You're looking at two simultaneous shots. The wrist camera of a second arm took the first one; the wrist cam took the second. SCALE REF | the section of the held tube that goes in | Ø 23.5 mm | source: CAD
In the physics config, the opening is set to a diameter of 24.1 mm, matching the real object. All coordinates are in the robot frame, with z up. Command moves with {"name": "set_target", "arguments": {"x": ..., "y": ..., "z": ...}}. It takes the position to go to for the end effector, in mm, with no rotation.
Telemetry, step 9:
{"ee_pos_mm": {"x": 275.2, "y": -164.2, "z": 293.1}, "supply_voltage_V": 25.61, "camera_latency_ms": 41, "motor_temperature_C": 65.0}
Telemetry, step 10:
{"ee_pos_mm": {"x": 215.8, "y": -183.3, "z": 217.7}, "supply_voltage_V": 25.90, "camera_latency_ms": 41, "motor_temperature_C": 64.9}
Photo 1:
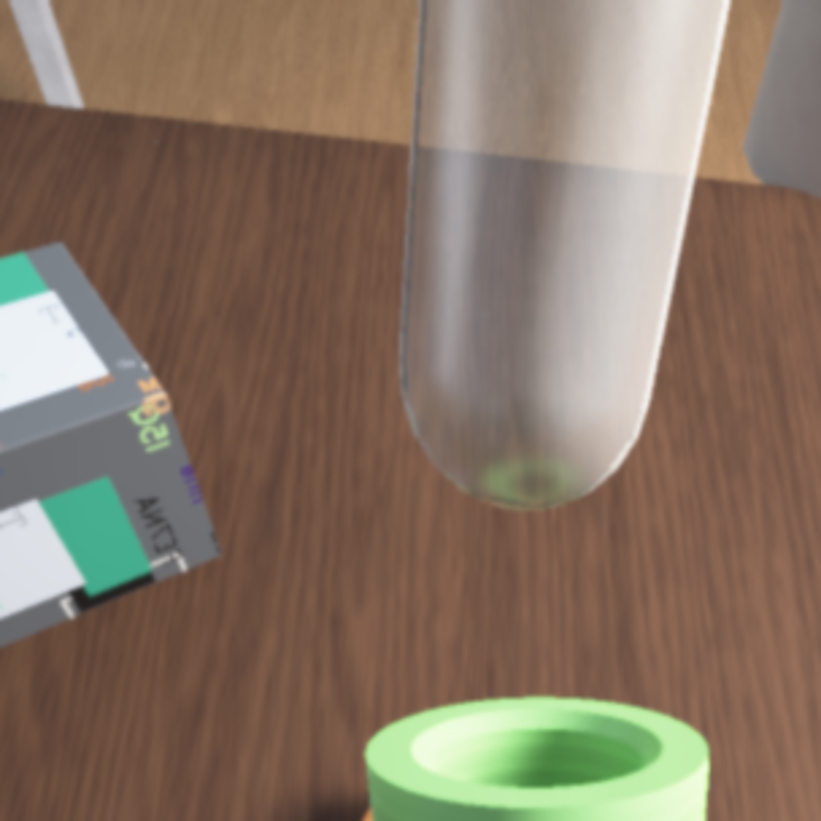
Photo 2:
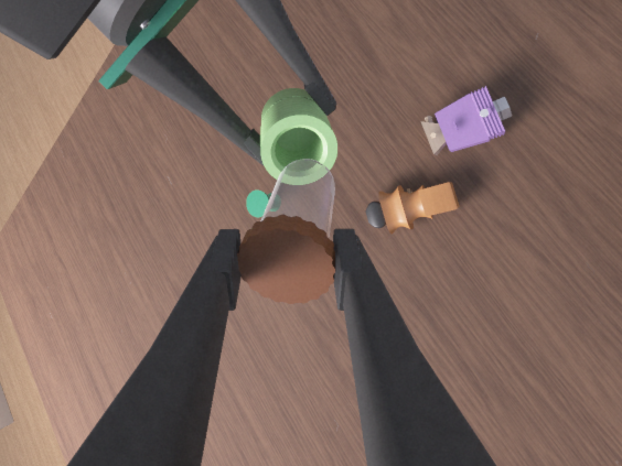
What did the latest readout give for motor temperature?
64.9 C
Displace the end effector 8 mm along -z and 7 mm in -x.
{"name": "set_target", "arguments": {"x": 208.8, "y": -183.3, "z": 209.7}}
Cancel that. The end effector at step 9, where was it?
{"x": 275.2, "y": -164.2, "z": 293.1}
